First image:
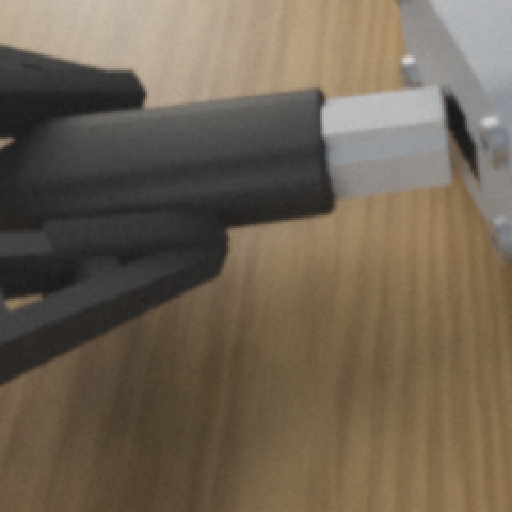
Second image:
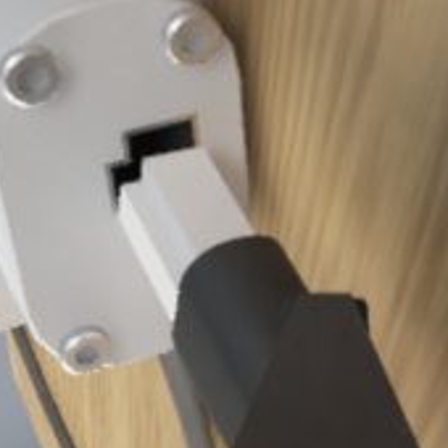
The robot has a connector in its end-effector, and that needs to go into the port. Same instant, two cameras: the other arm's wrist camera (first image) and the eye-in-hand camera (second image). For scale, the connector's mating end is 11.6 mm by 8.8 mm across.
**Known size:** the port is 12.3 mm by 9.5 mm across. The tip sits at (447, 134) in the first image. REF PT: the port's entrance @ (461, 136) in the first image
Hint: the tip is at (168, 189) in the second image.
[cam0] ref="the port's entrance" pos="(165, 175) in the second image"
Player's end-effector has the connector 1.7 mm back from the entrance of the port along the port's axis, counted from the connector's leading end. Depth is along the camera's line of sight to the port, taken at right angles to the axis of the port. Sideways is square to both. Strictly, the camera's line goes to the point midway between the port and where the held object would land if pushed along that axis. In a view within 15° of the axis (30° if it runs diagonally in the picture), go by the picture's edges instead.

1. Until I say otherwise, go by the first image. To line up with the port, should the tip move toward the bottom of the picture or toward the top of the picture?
Down

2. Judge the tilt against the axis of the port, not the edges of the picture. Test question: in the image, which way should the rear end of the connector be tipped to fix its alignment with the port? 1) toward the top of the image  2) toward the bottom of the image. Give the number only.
2

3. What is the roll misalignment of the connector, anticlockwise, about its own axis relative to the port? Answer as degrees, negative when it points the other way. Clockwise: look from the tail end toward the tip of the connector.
-6

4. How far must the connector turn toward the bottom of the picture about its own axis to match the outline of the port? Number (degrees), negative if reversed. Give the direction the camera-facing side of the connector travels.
-6

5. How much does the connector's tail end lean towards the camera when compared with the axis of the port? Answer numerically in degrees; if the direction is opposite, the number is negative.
-11

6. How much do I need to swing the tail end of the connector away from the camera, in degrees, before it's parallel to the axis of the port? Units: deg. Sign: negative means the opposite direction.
-11
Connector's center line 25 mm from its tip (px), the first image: (247, 160)
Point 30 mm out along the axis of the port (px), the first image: (226, 209)
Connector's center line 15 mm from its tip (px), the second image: (224, 292)
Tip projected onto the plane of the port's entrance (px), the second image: (162, 182)
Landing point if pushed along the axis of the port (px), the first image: (459, 130)
